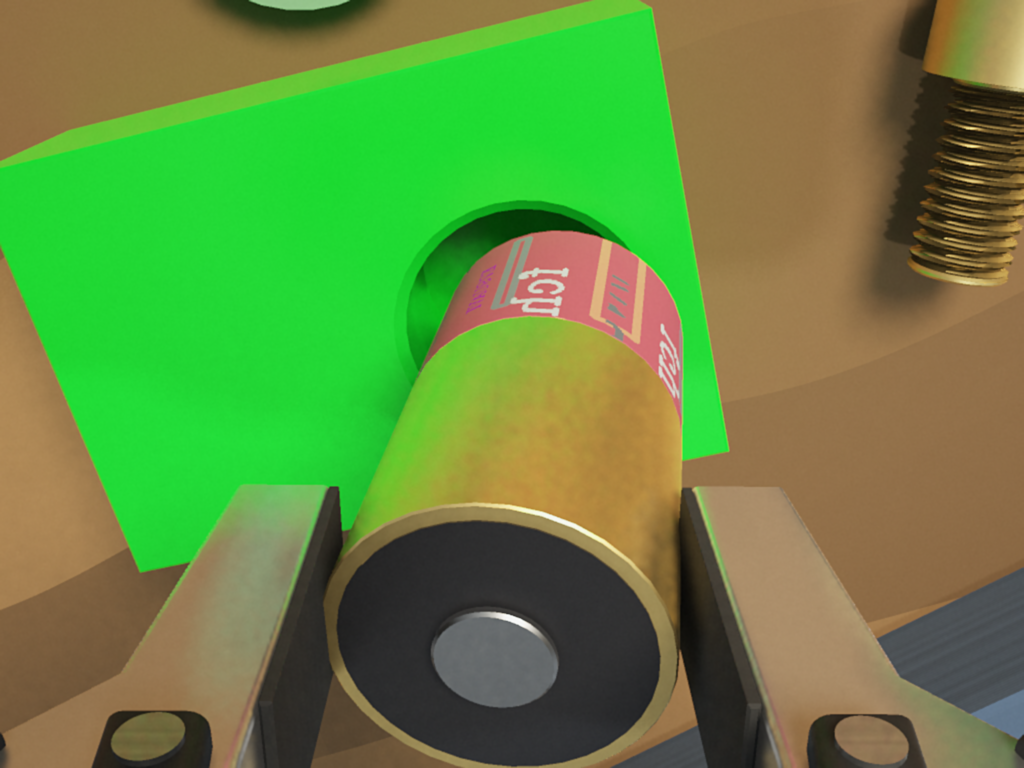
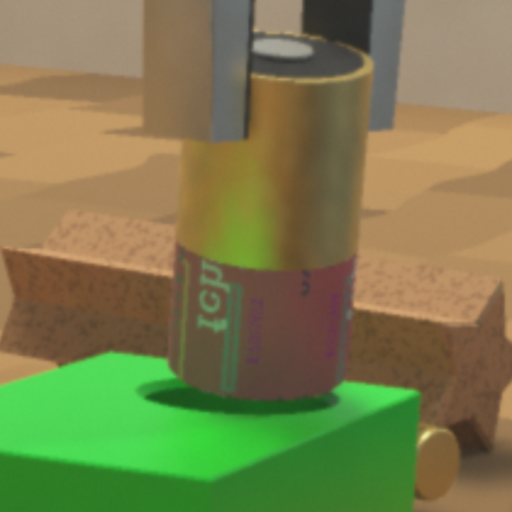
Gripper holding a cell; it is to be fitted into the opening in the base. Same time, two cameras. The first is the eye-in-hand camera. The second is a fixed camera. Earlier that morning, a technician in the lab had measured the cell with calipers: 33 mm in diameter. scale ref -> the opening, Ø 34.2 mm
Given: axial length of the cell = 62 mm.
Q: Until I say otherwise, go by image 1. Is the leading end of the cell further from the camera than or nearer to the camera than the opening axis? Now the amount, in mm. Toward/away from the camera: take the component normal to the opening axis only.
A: further, 0.6 mm

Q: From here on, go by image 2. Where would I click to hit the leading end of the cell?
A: (257, 369)

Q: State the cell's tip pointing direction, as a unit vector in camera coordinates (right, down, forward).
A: [-0.14, 0.93, 0.33]

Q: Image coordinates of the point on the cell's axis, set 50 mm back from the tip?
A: (276, 112)

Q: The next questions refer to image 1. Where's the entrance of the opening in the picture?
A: (524, 329)

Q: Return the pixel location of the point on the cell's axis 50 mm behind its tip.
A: (512, 574)

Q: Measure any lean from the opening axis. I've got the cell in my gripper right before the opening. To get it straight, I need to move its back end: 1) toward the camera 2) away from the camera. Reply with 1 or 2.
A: 1

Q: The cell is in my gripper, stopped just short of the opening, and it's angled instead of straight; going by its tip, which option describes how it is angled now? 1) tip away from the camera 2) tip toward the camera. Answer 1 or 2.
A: 2

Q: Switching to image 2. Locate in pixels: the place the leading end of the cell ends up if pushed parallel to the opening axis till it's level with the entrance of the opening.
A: (256, 391)

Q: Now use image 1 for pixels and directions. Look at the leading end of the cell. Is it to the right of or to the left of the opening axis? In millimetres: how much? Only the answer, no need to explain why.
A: right, 5.2 mm

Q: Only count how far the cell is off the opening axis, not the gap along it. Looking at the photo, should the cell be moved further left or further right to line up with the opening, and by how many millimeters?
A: Further left, 5.2 mm

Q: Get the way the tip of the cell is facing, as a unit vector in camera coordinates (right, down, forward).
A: [0.15, -0.50, 0.86]

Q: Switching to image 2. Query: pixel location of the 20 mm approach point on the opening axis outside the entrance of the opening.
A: (243, 288)

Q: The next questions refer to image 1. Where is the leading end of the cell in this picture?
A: (562, 340)

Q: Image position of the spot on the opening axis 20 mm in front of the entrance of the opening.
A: (526, 383)

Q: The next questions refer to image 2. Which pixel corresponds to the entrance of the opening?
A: (238, 395)

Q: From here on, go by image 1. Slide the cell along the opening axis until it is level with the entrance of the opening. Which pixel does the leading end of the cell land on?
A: (561, 330)

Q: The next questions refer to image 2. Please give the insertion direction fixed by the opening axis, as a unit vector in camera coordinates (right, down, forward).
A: [-0.09, 0.98, 0.16]

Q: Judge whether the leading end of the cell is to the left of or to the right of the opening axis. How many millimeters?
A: right, 3.3 mm

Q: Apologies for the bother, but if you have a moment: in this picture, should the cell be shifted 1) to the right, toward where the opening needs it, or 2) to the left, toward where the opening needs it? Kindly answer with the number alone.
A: 2
